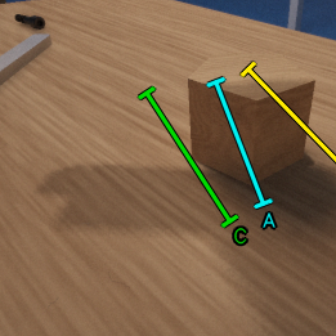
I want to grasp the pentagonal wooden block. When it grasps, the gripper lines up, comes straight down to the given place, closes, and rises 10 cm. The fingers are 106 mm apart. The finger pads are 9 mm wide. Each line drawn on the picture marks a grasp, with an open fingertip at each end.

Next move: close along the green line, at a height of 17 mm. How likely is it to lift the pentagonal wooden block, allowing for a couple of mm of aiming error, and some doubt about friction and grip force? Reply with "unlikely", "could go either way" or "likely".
unlikely
